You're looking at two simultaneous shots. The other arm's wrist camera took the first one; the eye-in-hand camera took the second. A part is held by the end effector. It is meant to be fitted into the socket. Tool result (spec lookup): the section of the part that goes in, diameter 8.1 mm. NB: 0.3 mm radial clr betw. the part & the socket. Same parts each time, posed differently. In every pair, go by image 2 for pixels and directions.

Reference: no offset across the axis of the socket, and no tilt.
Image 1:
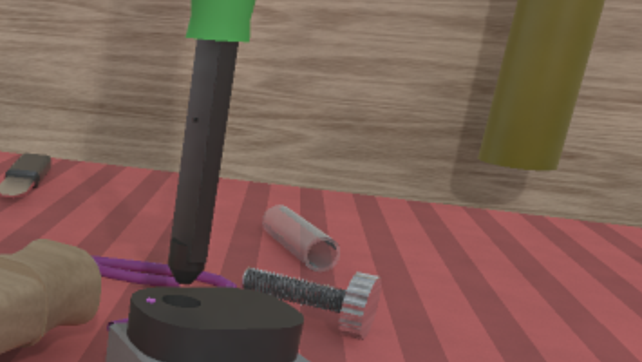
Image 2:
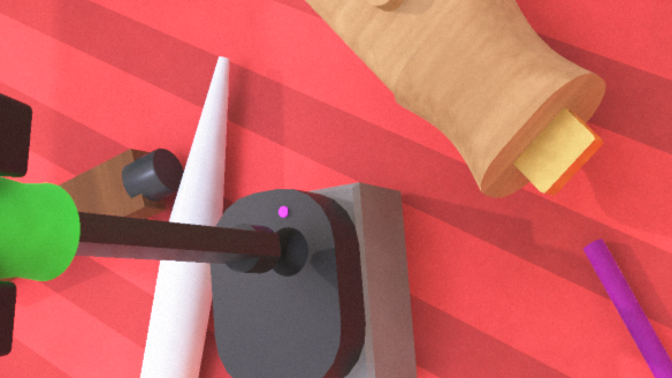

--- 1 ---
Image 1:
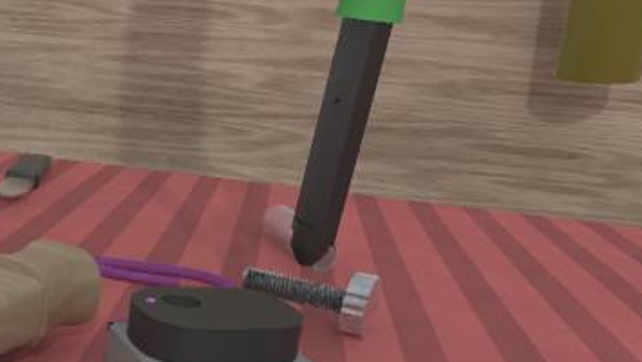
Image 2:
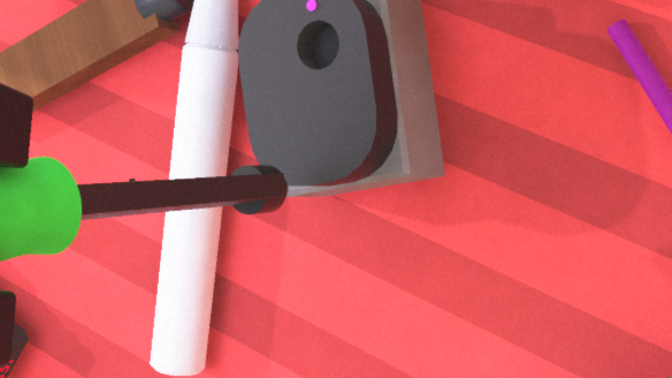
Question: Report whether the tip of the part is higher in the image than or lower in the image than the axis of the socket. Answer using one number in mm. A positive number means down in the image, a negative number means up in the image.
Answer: 26

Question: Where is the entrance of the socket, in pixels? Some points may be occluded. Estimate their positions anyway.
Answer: (317, 45)

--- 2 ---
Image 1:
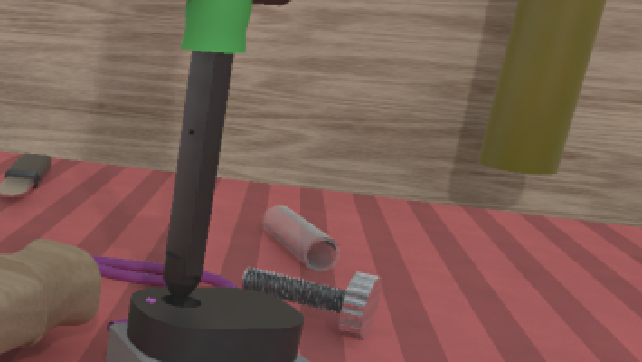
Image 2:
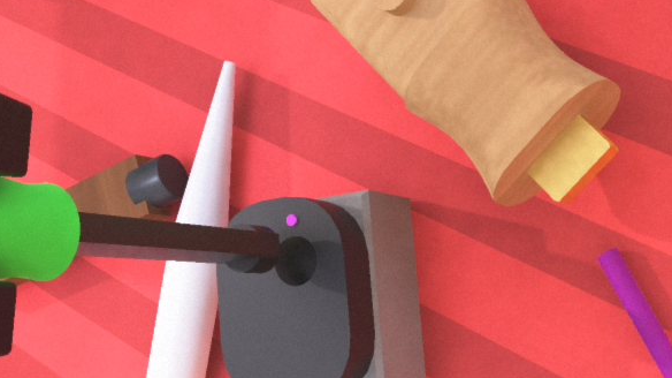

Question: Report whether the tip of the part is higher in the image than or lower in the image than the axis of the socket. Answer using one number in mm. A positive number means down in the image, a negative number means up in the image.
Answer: -2

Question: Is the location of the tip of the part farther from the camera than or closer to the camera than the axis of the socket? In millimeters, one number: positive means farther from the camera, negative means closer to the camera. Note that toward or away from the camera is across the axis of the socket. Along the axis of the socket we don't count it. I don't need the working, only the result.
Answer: 3

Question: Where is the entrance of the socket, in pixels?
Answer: (295, 261)

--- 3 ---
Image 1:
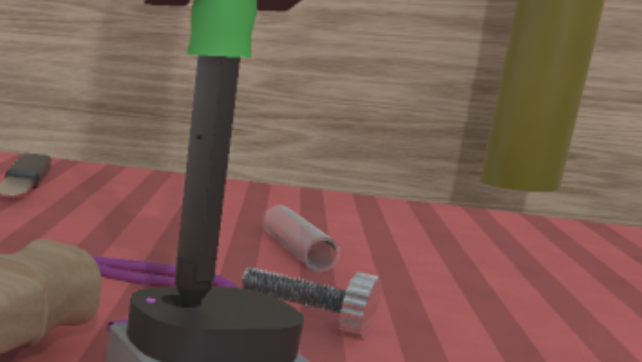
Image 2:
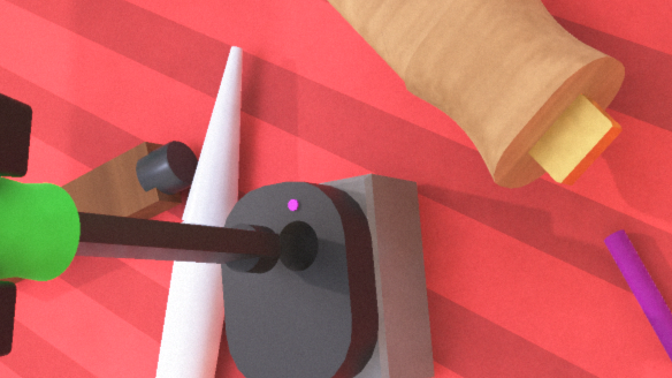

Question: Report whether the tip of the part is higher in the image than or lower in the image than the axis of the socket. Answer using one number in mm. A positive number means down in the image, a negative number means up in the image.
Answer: 1

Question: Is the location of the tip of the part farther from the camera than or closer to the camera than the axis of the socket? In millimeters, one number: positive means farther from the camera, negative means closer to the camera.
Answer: 4

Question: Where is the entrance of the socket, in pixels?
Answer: (297, 246)

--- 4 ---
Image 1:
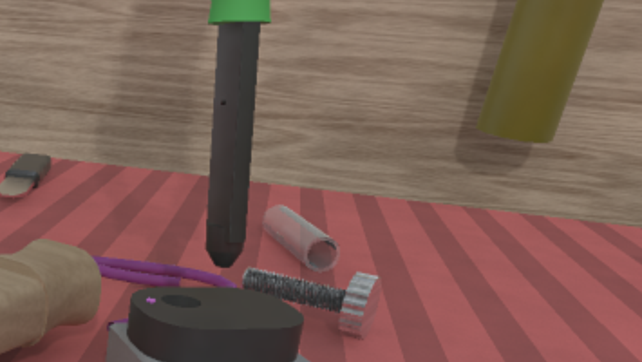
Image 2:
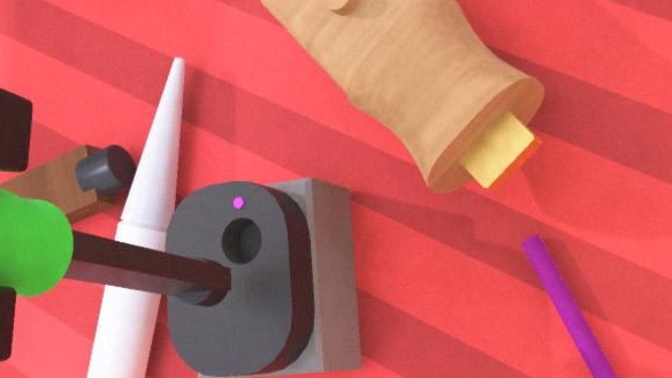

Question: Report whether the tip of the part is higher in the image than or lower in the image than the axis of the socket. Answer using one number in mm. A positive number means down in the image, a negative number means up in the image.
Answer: 9

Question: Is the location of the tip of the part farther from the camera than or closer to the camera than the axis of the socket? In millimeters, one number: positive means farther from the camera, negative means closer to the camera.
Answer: -2

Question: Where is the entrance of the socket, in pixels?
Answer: (241, 240)

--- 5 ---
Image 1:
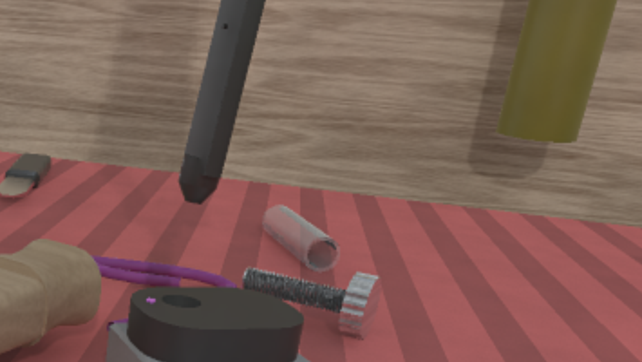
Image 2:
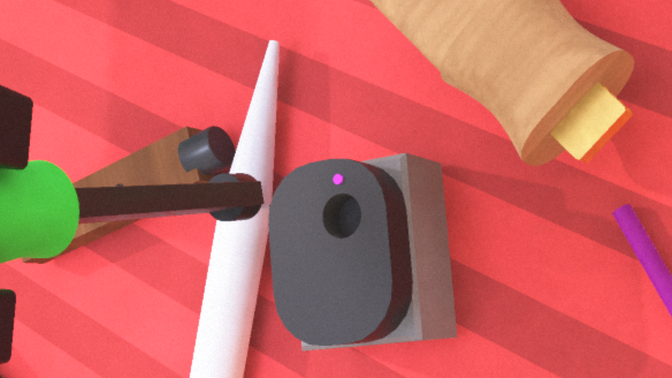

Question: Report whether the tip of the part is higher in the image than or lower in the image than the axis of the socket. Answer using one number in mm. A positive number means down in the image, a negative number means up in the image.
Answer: -1

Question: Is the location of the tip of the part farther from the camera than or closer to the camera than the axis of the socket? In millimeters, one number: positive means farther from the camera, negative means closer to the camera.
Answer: 4

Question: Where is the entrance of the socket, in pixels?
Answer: (341, 215)
